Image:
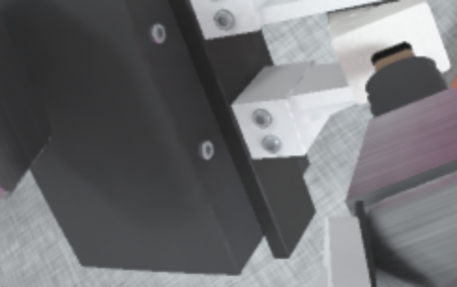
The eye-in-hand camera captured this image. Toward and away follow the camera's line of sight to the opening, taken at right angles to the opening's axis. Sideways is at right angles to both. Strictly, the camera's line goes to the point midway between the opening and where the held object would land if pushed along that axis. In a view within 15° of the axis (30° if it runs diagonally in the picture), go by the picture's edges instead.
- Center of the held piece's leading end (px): [394, 61]
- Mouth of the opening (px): [391, 54]
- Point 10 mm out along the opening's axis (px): [397, 70]
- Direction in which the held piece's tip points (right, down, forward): [0.03, -0.31, 0.95]
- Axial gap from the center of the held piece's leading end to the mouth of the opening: 3.4 mm
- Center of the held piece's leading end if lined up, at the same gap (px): [393, 59]
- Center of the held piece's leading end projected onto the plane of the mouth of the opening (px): [392, 56]
